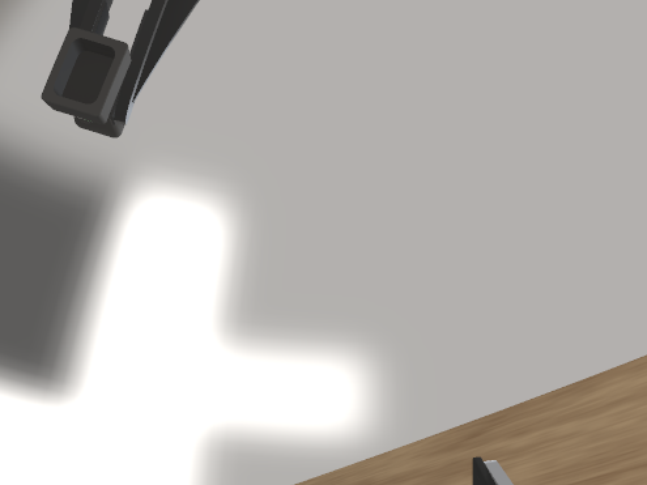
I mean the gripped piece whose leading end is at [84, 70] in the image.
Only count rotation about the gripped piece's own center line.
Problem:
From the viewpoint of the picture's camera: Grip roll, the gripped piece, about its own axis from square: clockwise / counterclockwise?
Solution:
clockwise
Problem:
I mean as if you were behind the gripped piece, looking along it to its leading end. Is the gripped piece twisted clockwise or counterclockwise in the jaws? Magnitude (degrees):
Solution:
4.9° counterclockwise
